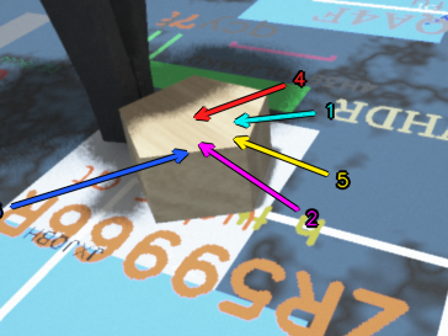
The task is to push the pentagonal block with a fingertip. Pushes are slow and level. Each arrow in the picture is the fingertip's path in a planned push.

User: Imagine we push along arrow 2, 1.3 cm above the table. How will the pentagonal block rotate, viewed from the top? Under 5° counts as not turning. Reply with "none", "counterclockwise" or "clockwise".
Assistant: none
